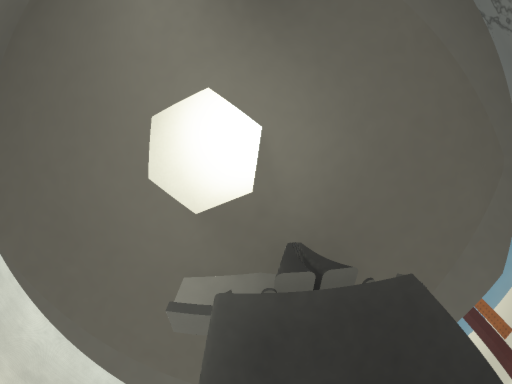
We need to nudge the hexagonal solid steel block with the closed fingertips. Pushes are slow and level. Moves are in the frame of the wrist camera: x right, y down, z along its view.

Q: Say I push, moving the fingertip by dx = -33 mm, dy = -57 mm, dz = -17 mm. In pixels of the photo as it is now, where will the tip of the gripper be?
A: (227, 142)

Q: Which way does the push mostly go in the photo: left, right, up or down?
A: up

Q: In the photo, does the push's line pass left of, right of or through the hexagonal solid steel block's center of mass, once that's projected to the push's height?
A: Right of it

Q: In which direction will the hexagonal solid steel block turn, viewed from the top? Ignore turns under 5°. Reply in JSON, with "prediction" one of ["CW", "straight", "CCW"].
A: {"prediction": "CCW"}
